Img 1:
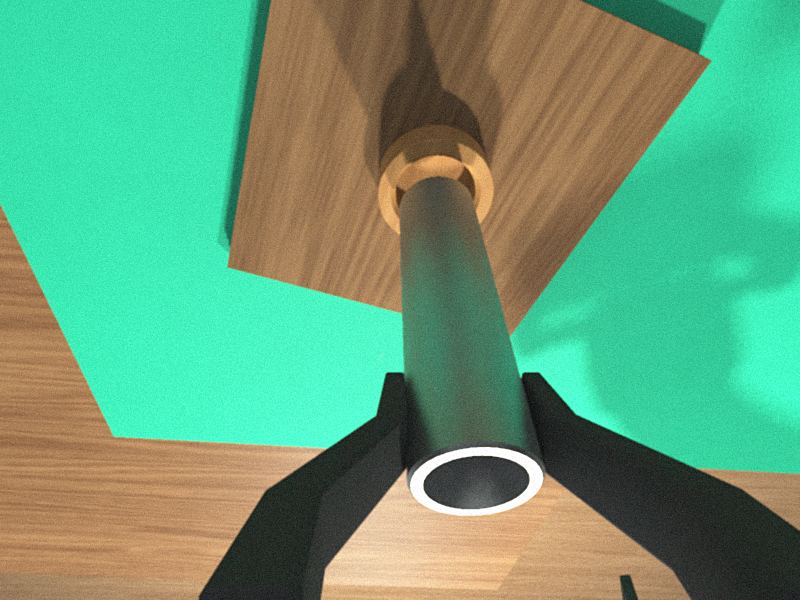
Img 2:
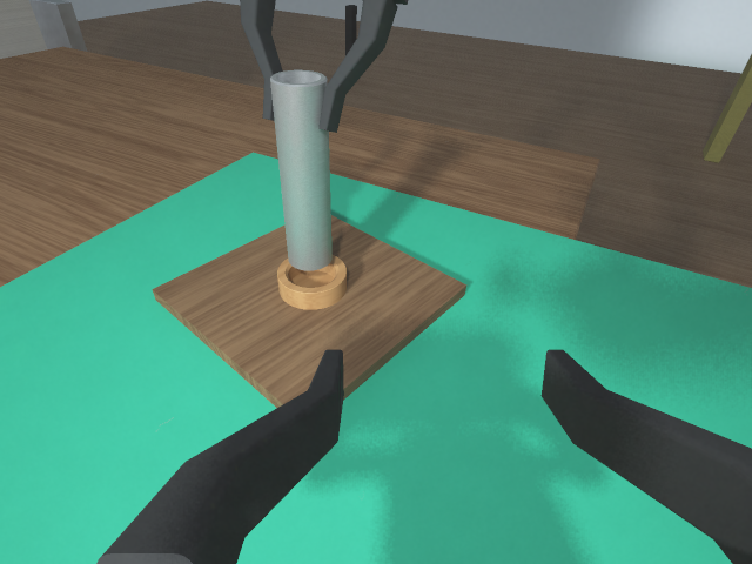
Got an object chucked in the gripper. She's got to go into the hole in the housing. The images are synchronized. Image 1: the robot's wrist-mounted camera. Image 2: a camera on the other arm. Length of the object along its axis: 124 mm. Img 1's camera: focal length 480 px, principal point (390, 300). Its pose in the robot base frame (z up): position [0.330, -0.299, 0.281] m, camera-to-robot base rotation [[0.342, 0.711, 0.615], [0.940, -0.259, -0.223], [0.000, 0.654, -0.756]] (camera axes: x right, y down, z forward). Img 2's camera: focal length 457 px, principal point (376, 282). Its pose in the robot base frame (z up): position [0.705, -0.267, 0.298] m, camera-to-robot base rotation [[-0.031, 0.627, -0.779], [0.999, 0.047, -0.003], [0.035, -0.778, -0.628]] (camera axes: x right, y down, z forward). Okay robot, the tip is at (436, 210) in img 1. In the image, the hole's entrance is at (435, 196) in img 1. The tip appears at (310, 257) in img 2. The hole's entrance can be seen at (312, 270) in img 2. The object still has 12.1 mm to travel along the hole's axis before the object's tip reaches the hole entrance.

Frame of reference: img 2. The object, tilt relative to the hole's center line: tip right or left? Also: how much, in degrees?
0°
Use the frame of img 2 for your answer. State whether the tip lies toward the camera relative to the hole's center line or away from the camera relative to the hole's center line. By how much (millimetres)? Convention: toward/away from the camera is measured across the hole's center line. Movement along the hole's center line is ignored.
0.0 mm
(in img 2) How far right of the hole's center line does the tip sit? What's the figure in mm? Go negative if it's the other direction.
-0.7
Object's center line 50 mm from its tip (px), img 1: (446, 283)
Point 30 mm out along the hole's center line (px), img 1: (441, 232)
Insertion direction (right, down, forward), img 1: [0.00, -0.65, 0.76]
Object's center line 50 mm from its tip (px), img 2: (306, 196)
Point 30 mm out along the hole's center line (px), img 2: (309, 237)
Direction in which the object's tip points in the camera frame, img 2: [-0.04, 0.78, 0.62]
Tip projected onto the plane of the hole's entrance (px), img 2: (311, 270)
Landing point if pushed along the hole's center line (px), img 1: (434, 196)
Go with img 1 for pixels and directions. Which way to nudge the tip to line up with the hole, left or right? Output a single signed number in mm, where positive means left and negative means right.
-0.6
